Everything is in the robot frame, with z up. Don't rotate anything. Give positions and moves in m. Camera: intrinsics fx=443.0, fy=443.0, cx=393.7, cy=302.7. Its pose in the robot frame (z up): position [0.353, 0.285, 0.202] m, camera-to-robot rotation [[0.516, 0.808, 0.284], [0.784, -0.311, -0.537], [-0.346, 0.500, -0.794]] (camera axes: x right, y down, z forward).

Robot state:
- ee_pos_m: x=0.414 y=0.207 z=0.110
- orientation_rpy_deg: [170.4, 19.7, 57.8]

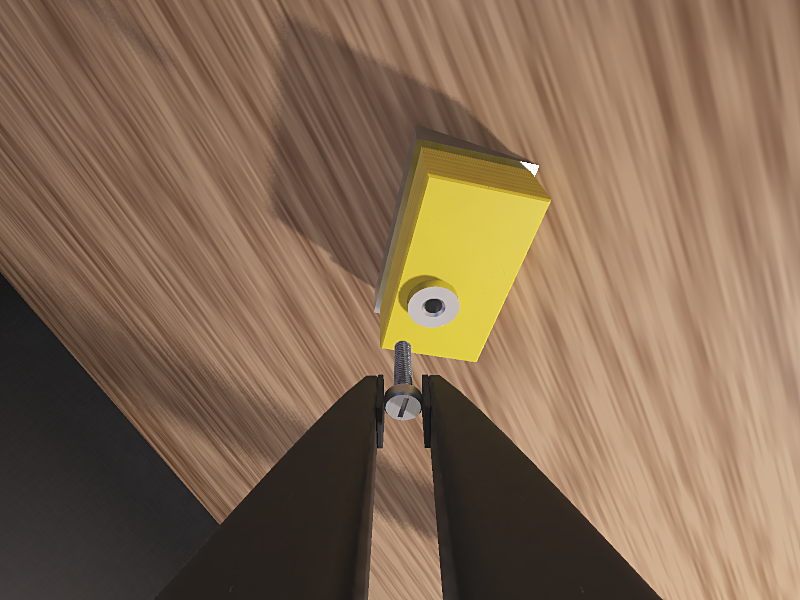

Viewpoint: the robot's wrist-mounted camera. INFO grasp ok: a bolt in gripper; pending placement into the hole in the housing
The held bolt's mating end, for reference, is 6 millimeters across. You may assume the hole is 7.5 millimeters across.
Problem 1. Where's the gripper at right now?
x=0.414 y=0.207 z=0.110
